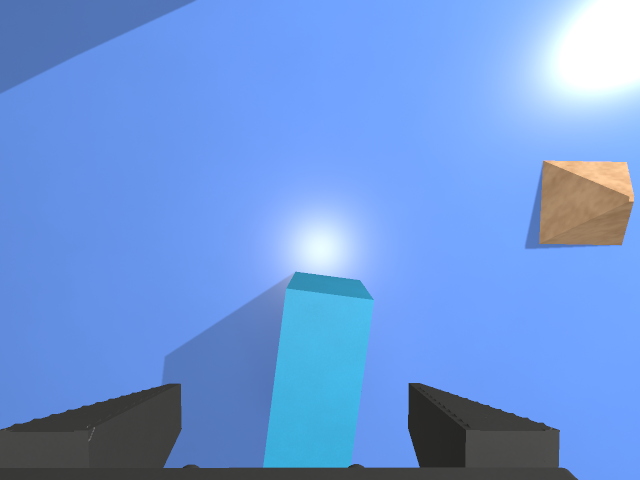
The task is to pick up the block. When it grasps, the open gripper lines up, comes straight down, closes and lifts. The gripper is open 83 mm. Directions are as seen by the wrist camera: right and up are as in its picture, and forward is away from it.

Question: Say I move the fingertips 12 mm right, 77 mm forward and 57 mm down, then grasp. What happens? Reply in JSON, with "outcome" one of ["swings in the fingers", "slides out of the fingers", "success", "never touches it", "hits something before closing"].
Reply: {"outcome": "success"}
